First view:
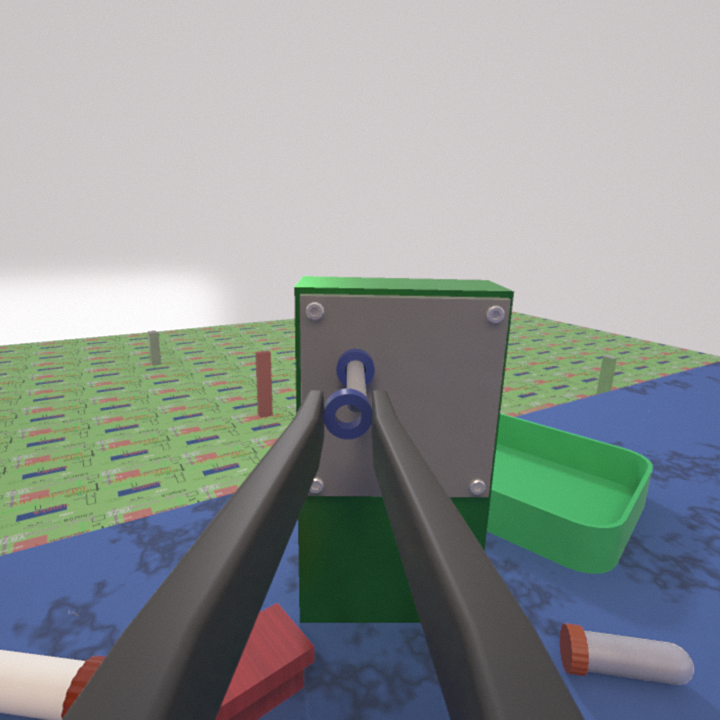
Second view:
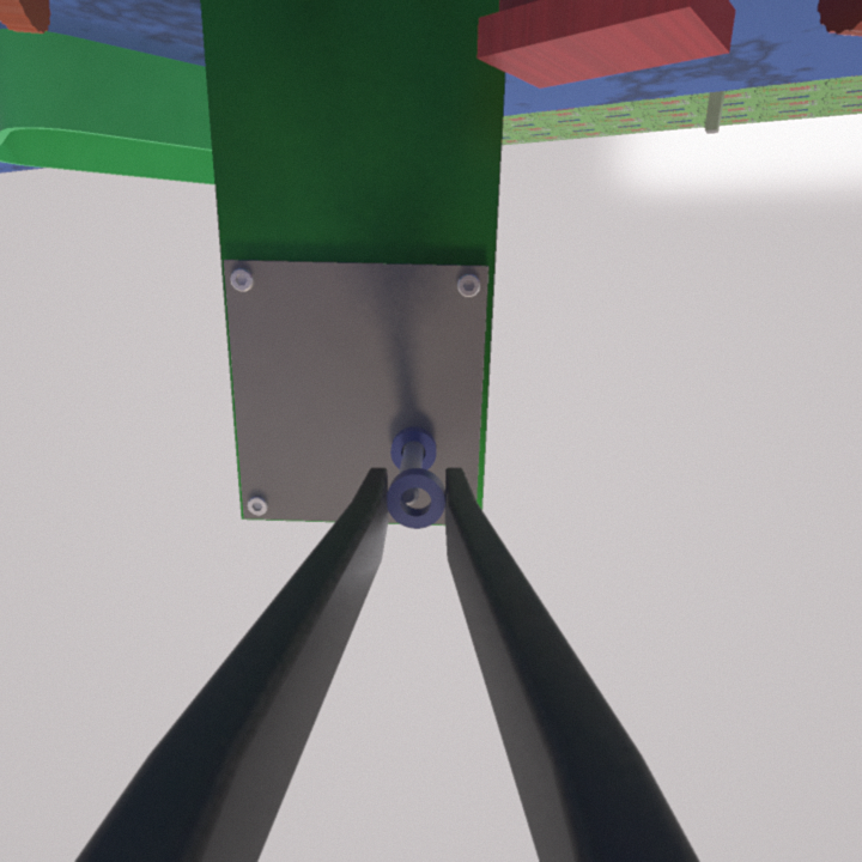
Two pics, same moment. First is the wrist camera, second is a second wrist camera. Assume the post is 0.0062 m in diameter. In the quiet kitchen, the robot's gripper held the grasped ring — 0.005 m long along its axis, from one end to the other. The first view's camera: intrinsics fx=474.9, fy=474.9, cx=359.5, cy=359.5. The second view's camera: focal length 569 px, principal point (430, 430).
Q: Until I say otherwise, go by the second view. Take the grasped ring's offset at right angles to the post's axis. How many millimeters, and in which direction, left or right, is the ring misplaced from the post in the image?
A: 2.6 mm, right

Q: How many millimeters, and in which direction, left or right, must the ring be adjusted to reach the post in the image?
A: 2.6 mm, left

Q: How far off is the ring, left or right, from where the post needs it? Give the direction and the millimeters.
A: 2.6 mm right

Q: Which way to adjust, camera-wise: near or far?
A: Far.

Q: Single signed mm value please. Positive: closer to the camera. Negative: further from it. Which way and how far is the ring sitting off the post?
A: 1.6

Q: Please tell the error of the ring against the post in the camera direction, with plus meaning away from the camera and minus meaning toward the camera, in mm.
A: -1.6 mm
